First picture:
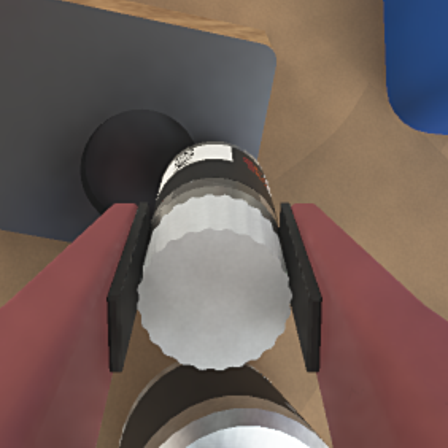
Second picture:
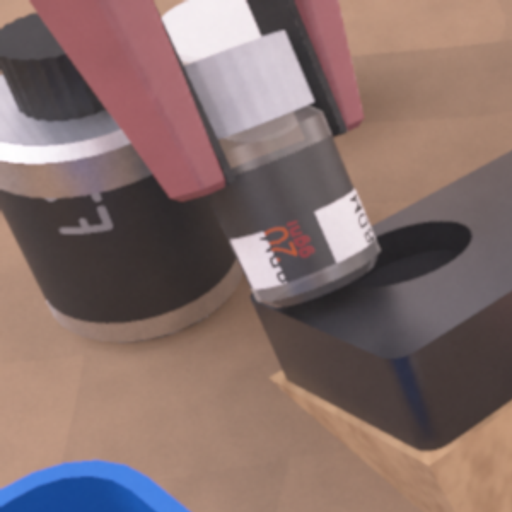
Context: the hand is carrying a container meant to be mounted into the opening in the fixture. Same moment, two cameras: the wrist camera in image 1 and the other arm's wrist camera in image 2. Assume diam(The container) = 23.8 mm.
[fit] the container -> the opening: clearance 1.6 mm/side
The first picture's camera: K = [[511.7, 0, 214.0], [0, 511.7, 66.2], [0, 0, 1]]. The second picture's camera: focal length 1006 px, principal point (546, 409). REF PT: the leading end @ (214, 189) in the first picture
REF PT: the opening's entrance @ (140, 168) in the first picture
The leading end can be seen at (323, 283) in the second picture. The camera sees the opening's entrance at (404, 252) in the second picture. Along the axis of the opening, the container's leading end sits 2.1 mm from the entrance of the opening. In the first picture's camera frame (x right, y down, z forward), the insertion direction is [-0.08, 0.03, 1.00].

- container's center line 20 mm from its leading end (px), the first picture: (214, 231)
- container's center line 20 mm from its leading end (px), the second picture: (275, 178)
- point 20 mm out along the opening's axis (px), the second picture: (369, 152)
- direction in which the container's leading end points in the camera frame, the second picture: [0.33, 0.87, 0.37]
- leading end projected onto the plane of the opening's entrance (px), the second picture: (327, 293)
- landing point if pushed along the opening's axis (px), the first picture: (213, 187)
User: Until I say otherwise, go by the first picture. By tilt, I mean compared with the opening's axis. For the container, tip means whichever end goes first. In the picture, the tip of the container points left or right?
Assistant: right
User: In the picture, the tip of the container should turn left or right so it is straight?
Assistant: left
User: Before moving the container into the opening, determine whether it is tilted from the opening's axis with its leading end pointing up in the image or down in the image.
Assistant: up
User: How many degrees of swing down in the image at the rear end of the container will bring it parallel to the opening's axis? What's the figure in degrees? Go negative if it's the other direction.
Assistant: -11
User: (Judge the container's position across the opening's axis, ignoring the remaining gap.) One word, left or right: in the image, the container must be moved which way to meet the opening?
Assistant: left
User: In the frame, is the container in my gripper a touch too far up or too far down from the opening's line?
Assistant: down
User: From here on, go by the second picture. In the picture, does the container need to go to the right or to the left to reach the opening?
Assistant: It needs to go to the right.
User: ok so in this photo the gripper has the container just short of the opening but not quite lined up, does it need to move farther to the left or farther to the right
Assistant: farther to the right
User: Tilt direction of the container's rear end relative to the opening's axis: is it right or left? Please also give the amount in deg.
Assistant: 3 degrees left
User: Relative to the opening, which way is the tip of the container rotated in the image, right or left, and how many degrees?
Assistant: Right, 3 degrees
